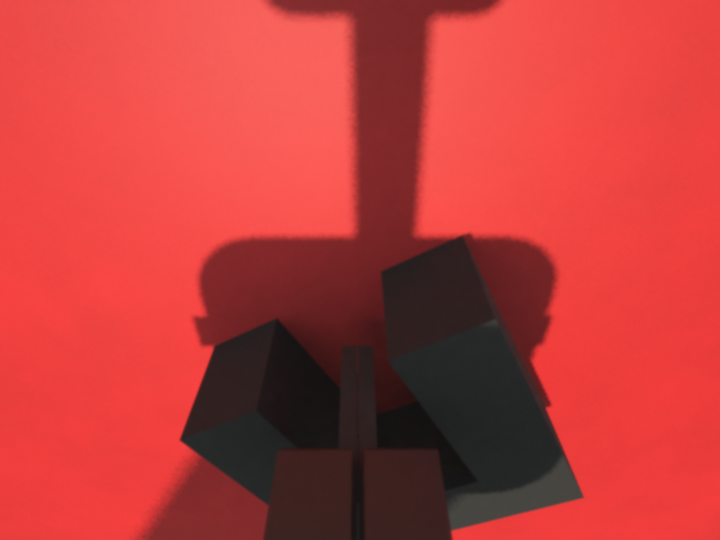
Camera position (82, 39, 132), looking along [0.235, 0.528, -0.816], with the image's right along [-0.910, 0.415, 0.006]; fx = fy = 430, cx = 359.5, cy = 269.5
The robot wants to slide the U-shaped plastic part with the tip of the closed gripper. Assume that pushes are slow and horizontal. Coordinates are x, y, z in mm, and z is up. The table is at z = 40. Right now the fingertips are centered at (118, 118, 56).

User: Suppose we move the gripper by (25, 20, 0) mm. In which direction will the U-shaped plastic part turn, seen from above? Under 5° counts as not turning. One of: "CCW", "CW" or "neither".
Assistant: CCW

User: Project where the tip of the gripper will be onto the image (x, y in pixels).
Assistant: (309, 436)

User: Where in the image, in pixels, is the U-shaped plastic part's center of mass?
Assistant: (400, 427)

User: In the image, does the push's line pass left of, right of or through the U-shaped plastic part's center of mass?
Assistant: Left of it

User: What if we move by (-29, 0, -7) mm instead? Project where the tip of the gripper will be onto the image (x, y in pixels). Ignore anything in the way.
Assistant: (459, 318)

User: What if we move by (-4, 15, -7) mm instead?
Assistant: (390, 382)
